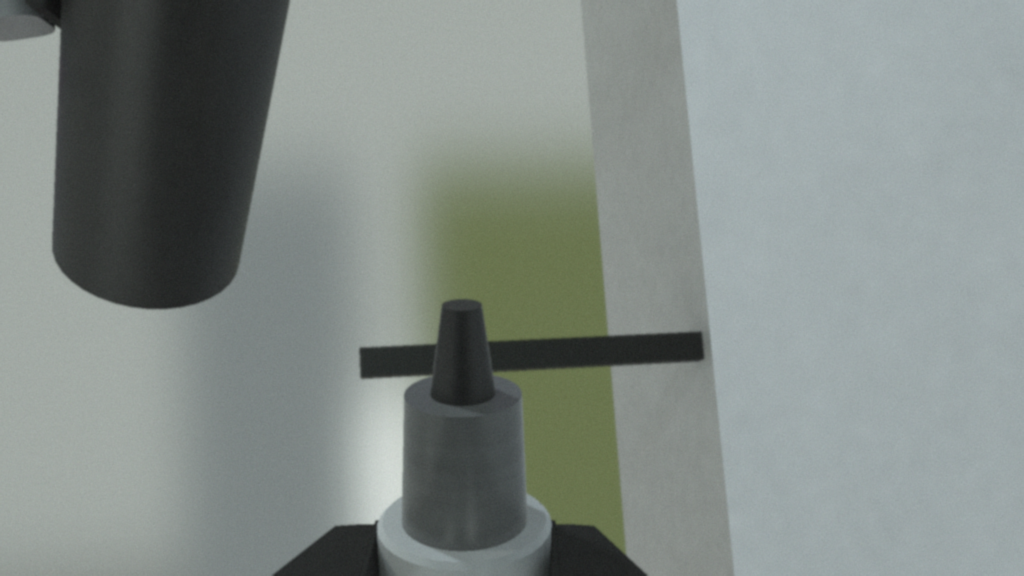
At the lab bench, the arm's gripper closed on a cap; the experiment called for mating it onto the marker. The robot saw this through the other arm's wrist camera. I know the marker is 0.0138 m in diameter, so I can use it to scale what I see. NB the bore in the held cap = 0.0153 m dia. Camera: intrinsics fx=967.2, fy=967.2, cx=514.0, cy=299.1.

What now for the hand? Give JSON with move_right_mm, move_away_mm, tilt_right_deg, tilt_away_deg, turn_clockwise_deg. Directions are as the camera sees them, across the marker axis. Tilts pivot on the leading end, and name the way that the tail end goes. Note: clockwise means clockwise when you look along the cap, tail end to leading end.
{"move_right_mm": 30.9, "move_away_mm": -8.5, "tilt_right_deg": -13, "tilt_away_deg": 26, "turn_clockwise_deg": 0}
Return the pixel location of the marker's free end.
(461, 304)
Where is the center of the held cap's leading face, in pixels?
(148, 251)
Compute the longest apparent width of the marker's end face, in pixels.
40
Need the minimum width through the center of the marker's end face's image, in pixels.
12
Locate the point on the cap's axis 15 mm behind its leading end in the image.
(163, 127)
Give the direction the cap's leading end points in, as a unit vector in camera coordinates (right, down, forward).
[-0.32, 0.74, 0.60]
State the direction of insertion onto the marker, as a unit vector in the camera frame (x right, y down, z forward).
[0.00, 0.96, 0.29]
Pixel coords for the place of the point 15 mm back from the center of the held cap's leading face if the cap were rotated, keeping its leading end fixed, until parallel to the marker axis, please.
(132, 102)
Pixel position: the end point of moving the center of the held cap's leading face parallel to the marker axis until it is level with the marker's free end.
(153, 299)
